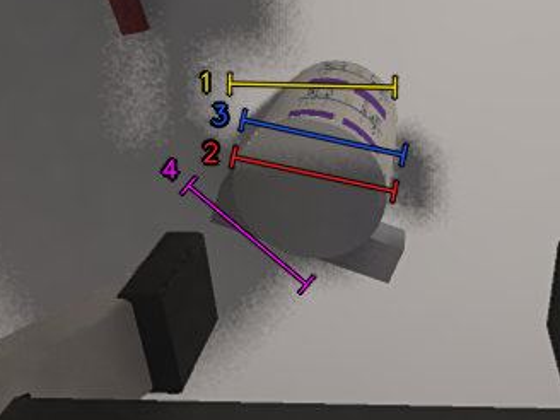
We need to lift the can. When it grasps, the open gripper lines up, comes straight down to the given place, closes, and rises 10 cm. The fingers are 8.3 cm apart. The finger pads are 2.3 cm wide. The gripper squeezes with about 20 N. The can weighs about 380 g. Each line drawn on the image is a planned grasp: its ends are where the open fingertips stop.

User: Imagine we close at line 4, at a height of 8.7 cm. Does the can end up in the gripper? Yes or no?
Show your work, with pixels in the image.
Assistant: Open fingertips: [188, 185] and [306, 284]
Way in: clear.
Between the pads: nothing. They close 0.6 cm to the side of it.
Answer: No
